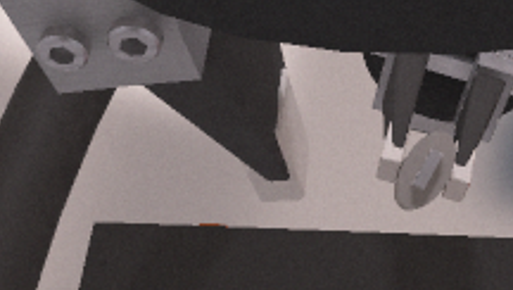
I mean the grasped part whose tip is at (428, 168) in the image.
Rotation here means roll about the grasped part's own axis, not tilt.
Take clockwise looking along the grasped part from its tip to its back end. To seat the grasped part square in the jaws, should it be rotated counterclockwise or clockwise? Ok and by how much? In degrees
counterclockwise, 12 degrees

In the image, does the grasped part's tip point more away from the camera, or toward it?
toward

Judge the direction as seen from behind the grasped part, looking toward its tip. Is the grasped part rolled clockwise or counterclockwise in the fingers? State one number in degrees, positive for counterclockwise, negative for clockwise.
12
